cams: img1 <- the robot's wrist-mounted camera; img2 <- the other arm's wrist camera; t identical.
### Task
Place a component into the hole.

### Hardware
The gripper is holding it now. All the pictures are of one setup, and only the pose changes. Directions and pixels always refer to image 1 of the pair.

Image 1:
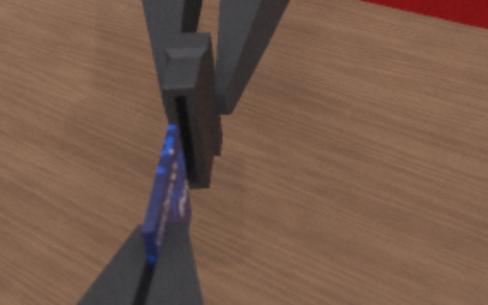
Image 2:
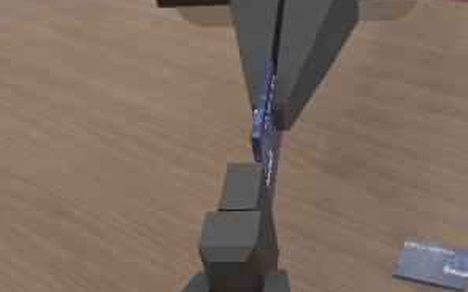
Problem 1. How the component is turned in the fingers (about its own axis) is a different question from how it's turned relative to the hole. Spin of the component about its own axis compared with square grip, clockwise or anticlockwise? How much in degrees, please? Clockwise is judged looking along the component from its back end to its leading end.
0°
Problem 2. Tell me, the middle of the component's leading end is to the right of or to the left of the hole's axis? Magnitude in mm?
0.0 mm
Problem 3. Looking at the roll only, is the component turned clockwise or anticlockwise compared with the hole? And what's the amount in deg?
0°
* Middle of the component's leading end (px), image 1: (180, 170)
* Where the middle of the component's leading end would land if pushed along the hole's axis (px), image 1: (186, 140)

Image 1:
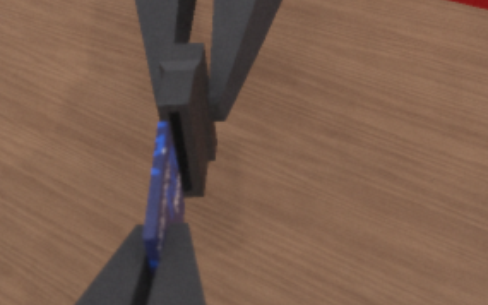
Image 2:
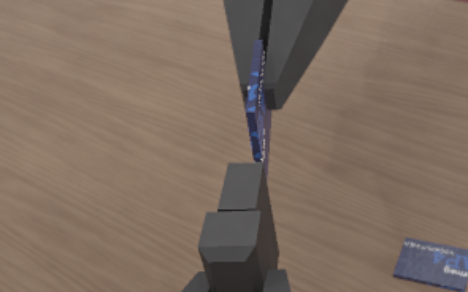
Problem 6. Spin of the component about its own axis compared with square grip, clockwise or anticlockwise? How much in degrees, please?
Anticlockwise, 1°
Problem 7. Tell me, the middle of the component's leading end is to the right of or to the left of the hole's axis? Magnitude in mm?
Left, 1.5 mm
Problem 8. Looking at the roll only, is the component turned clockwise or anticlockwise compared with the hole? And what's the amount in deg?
Anticlockwise, 1°
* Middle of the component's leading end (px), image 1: (172, 165)
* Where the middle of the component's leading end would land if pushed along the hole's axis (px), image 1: (178, 131)

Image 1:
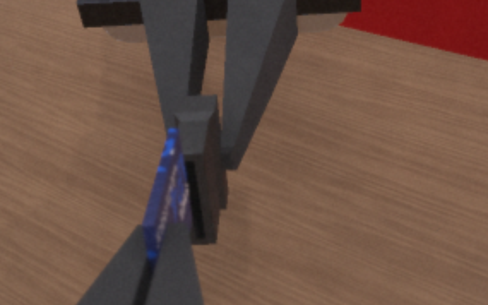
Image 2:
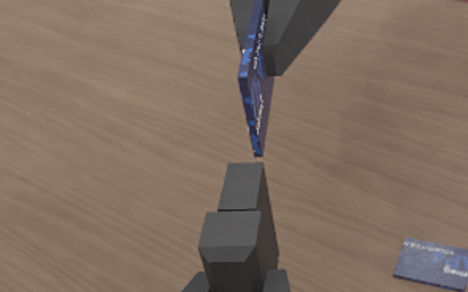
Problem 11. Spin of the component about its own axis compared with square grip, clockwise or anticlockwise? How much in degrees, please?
0°
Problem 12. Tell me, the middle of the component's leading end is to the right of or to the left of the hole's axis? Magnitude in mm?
Left, 4.3 mm
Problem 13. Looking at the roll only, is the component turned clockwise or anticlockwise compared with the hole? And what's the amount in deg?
0°
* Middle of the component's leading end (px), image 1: (181, 175)
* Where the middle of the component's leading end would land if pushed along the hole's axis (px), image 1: (187, 145)

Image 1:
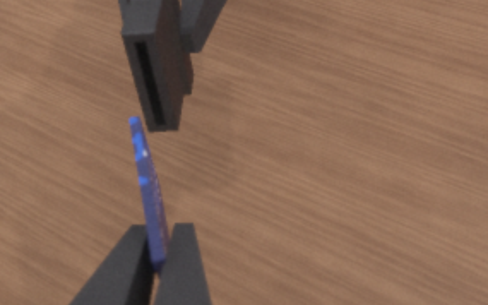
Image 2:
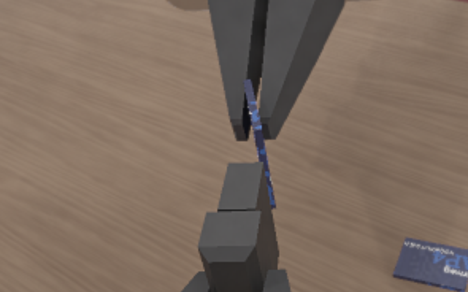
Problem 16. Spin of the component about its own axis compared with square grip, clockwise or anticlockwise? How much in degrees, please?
Clockwise, 1°
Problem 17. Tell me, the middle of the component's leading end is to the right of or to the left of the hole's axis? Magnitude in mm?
Right, 1.6 mm
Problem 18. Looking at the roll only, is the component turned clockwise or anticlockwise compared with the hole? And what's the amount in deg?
Clockwise, 2°
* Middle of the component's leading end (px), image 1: (144, 151)
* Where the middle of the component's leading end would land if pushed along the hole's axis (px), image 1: (155, 99)

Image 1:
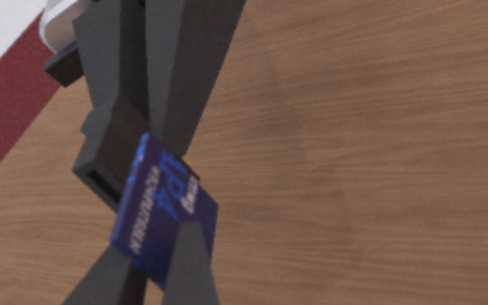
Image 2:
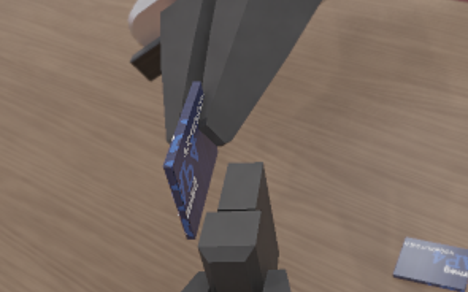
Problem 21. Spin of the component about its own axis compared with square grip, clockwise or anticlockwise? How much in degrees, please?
Anticlockwise, 31°
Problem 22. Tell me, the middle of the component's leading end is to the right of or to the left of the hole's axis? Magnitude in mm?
Right, 9.7 mm
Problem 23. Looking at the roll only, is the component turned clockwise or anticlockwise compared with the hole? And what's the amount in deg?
Clockwise, 1°
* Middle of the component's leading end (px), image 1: (181, 170)
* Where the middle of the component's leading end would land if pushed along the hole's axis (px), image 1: (182, 168)
